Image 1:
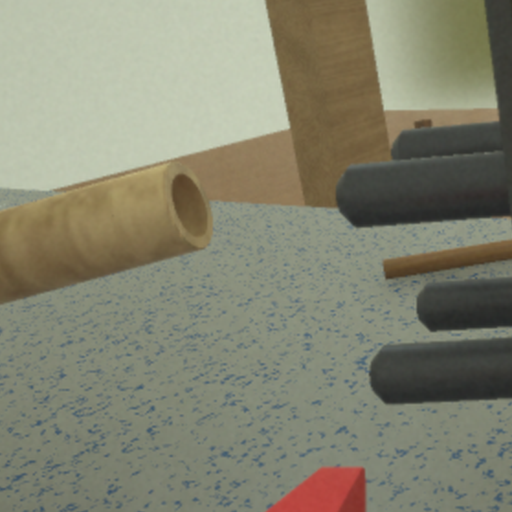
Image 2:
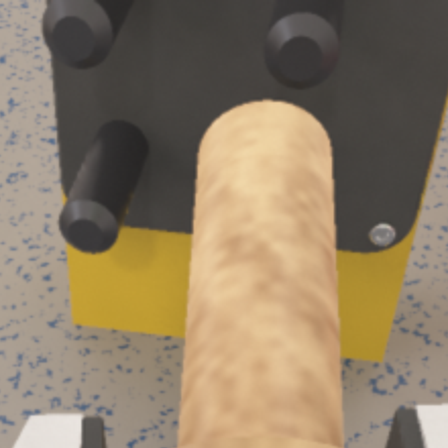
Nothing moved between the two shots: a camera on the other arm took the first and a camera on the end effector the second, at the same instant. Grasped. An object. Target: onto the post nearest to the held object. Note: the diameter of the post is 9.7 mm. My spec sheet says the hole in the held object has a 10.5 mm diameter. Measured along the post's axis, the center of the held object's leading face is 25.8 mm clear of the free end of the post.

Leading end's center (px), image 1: [190, 205]
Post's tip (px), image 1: [342, 197]
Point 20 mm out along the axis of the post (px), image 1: [219, 207]
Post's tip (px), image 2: [300, 58]
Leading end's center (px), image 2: [264, 157]
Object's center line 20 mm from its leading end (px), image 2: [262, 291]
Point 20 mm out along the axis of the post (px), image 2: [286, 135]
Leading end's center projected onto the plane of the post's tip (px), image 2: [284, 55]
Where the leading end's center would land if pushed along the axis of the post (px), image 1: [346, 192]
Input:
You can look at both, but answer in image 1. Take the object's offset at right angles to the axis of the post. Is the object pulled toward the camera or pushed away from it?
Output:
pushed
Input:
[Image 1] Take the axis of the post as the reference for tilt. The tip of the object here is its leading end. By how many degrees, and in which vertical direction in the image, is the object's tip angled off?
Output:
10° up
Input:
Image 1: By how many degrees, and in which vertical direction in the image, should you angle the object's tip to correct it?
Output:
10° down
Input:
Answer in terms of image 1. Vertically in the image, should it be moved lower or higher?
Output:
Lower
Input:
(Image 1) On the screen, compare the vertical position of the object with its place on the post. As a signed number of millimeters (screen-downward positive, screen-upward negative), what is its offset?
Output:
-1 mm
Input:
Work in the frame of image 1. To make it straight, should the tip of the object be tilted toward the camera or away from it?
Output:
The tip should be tilted 4° toward the camera.
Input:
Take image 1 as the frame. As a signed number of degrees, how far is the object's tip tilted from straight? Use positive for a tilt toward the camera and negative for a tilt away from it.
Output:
-4°
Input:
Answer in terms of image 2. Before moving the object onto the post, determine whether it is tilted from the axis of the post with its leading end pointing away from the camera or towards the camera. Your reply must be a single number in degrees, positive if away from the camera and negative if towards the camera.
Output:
-9
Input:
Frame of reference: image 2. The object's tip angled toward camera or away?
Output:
toward
